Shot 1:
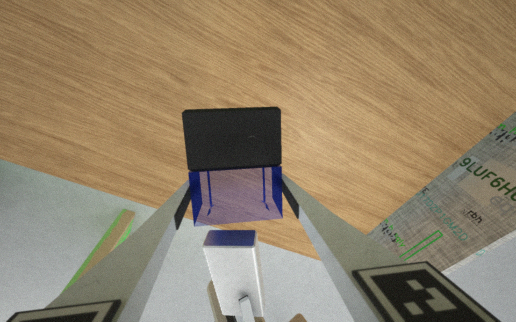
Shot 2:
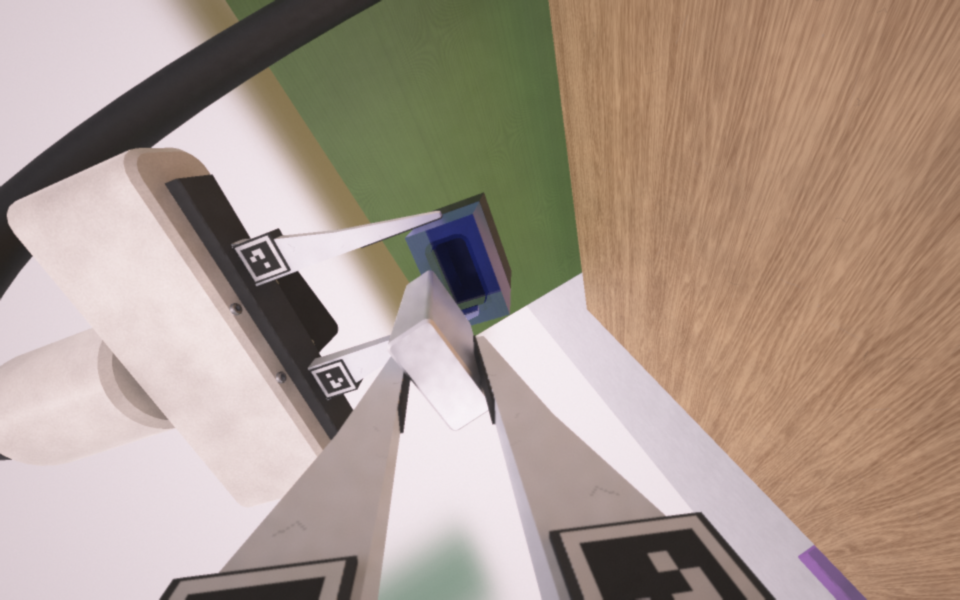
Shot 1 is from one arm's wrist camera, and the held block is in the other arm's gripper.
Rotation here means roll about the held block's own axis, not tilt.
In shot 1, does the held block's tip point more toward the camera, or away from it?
Toward
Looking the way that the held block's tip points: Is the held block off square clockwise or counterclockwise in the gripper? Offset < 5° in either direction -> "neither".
Counterclockwise
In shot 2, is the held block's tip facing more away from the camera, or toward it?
Away
